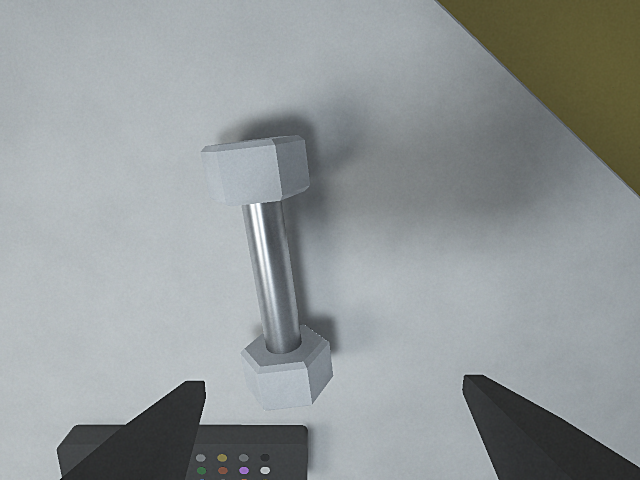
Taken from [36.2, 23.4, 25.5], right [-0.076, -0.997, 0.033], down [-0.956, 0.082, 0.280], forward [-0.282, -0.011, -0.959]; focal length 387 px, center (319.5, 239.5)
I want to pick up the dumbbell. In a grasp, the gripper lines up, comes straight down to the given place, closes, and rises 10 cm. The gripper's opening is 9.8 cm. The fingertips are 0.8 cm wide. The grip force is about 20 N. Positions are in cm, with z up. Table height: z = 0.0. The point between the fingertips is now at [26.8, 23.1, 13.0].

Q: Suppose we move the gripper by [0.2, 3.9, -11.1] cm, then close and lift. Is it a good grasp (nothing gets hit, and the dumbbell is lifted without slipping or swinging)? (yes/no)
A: yes
